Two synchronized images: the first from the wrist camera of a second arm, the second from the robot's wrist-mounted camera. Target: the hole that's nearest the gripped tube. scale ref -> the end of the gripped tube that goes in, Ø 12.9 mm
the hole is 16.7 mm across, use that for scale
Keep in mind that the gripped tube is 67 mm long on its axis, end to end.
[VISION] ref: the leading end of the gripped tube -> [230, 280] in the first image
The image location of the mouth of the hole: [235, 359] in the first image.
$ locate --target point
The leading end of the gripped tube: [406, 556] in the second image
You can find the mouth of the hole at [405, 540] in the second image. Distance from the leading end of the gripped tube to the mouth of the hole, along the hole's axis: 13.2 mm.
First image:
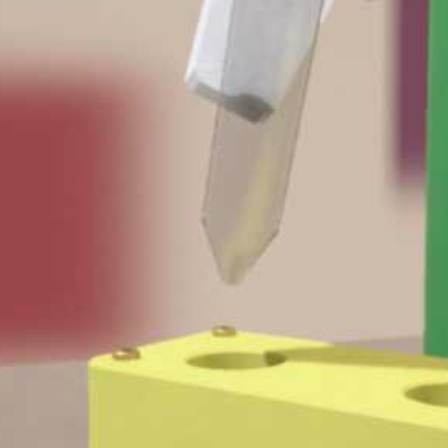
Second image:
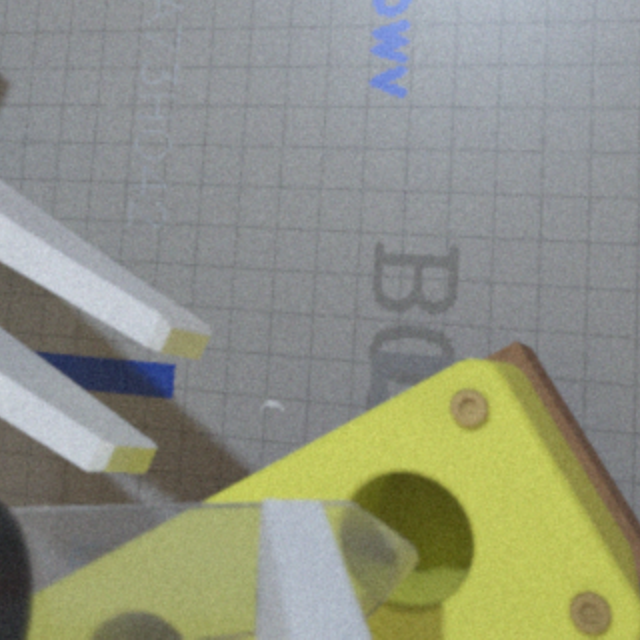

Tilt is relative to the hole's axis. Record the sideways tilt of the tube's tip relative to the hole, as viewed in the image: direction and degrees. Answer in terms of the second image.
Right, 28°

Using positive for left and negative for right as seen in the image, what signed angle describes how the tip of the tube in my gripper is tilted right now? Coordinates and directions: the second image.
-28°

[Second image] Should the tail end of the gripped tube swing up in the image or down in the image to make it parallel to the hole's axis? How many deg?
3° down
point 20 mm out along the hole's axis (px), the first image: [235, 241]
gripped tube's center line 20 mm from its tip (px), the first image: [248, 176]
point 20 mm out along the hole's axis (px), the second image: [378, 563]
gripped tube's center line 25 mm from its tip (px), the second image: [255, 568]
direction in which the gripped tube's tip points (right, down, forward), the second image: [0.75, 0.17, 0.64]
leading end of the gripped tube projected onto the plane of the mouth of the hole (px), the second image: [421, 541]
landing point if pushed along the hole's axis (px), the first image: [230, 356]

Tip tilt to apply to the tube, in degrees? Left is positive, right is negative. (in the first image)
-8°

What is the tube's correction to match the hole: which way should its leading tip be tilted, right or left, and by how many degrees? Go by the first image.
Right, 8 degrees
